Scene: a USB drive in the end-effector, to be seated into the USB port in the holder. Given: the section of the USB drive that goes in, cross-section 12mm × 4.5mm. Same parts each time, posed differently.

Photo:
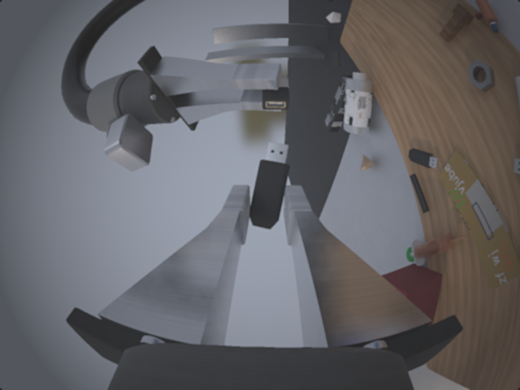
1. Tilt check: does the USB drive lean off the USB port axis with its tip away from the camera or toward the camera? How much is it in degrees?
Toward, 14°
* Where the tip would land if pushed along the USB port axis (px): (277, 102)
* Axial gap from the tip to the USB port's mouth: 35.0 mm

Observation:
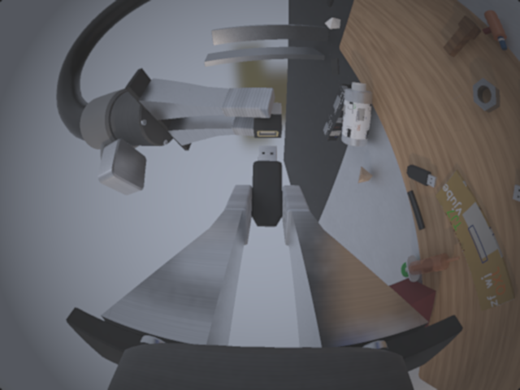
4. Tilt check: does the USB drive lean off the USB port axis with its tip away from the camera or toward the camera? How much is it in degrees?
0°
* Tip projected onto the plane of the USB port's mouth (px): (267, 133)
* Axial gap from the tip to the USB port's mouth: 10.8 mm

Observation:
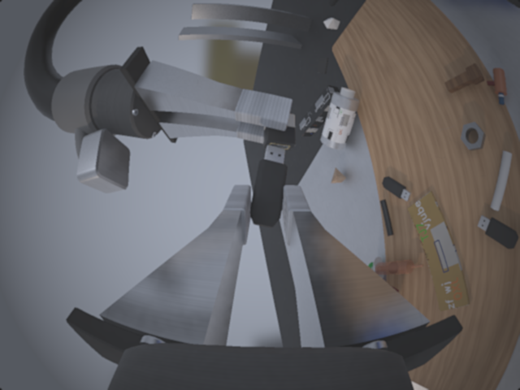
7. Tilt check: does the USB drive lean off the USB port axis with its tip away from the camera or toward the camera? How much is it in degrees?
Away, 7°
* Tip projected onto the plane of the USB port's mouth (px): (275, 146)
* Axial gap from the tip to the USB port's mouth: 1.1 mm

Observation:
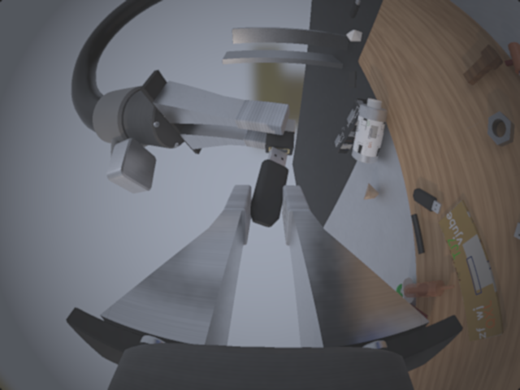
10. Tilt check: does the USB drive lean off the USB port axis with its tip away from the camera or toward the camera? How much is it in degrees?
Away, 8°
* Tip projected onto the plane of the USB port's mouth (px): (278, 150)
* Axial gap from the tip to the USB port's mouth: 1.2 mm
